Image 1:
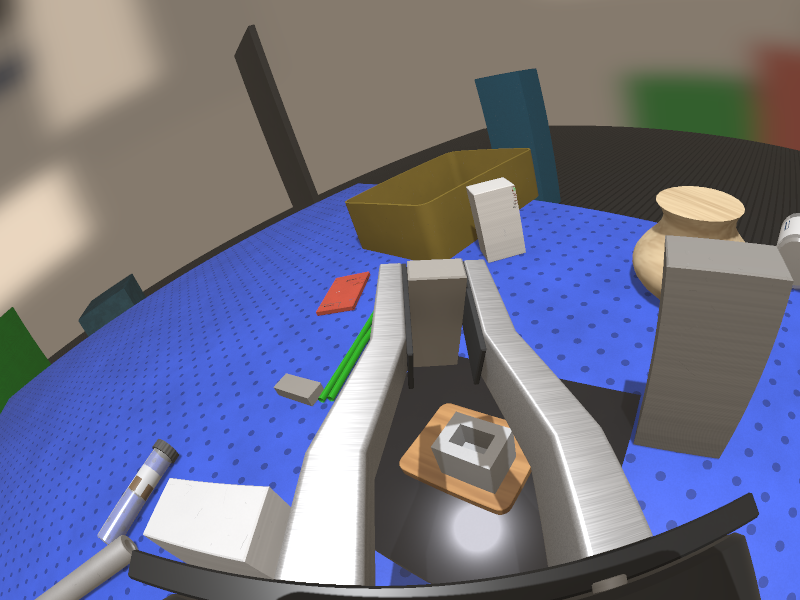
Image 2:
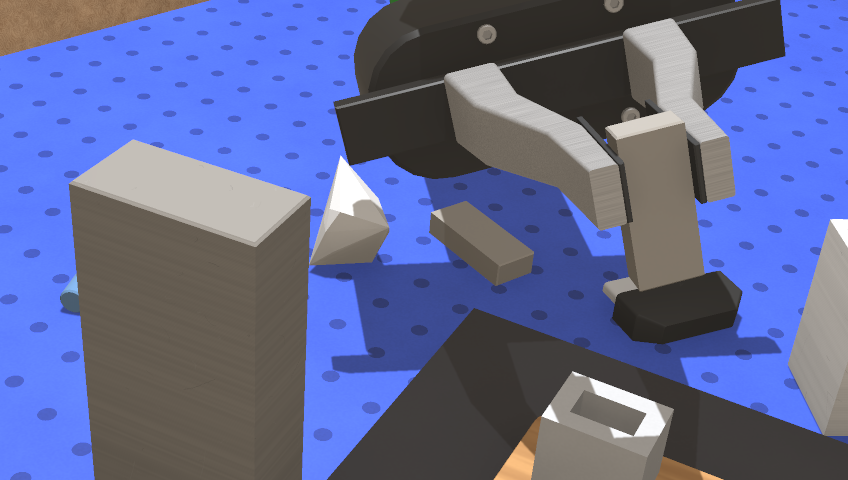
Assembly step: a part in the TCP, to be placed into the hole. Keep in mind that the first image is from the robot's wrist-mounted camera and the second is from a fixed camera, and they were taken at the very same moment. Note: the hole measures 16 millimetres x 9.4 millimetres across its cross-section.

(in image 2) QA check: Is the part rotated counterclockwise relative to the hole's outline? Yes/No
Yes

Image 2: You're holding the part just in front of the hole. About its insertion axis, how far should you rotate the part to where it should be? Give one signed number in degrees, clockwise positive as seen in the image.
+37°

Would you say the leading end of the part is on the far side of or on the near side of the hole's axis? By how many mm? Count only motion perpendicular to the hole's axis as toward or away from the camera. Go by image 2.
1.5 mm to the near side

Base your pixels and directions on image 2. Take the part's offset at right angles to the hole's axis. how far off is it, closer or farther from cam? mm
closer, 1.5 mm

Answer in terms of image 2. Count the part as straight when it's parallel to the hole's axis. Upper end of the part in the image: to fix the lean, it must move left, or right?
right

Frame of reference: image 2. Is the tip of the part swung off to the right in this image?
Yes.

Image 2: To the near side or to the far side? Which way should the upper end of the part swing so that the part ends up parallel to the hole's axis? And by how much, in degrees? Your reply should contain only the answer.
5° to the near side

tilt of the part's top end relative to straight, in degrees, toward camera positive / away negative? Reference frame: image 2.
-5°
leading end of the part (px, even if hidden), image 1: (432, 356)
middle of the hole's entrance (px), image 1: (471, 438)
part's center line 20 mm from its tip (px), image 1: (434, 312)
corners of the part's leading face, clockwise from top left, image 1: (410, 349), (452, 347), (455, 364), (412, 366)
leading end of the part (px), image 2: (666, 276)
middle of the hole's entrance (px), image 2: (608, 412)
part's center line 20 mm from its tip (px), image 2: (654, 193)
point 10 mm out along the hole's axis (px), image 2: (615, 379)
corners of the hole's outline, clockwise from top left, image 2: (584, 390), (646, 413), (633, 436), (569, 411)
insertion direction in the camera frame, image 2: [-0.08, 0.83, 0.55]
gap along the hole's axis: 41.9 mm
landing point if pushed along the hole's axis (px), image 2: (634, 422)
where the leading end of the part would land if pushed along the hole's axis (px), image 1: (457, 433)

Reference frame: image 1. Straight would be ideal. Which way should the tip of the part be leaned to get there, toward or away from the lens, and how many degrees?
Toward the lens, 13°
